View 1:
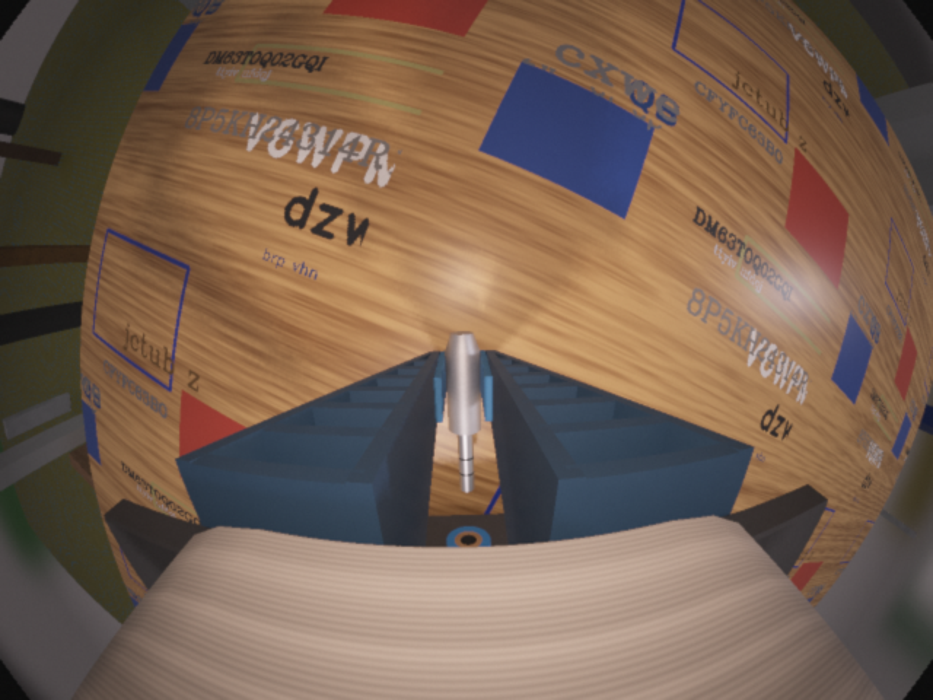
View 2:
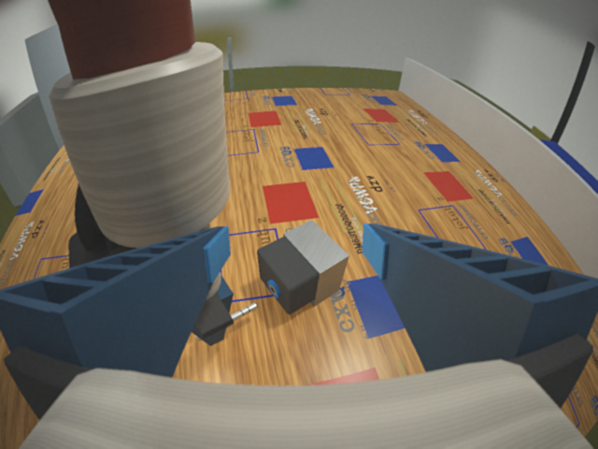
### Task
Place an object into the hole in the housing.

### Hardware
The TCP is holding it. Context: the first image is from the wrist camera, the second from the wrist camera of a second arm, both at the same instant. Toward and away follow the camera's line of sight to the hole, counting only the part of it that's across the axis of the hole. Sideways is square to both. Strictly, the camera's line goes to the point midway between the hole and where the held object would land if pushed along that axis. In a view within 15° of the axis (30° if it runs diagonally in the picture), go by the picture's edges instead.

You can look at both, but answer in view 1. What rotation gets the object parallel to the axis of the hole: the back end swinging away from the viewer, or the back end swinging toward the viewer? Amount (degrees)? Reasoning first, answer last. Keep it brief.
Tip at (467, 489)
50 mm back along its center line: (463, 379)
If it were straight, that would be at (464, 378)
The difference has a component of 1.1 px toward the viewer
At about 0.72 px/mm, that's 1.1 / 0.72 = 1.5 mm
Its back end leans asin(1.5 / 50) = 2° that way, so its tip points away from the viewer
Answer: Away, 2°
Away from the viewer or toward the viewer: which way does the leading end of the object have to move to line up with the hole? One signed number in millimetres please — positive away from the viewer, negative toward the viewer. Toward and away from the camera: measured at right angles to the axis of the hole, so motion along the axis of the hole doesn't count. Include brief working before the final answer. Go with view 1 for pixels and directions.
View 1: tip at (467, 489), hole at (468, 539)
View 2: tip at (256, 305), hole at (272, 289)
Let g be the gap along the axis, d the offset away from view 1's camera, and s the offset to the right in view 1
s ≈ 0.0 mm
In view 1 it looks 22.2 mm out along the axis: 0.74 g + 0.67 d = 22.2
In view 2 it looks 21.5 mm out along the axis: 0.97 g + 0.23 d + 0.12 s = 21.5
Solving: g = 19.4 mm, d = 11.7 mm
Answer: -11.7
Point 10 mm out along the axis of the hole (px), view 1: (468, 522)
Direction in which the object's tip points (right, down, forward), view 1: [0.03, 0.97, 0.22]
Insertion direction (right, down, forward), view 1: [0.02, 0.98, 0.19]
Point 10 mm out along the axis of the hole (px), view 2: (264, 294)
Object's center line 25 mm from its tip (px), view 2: (234, 316)
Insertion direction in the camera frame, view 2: [0.81, -0.39, 0.44]
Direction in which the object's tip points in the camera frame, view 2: [0.80, -0.38, 0.47]
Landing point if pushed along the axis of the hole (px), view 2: (273, 295)
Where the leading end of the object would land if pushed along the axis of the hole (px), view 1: (468, 523)
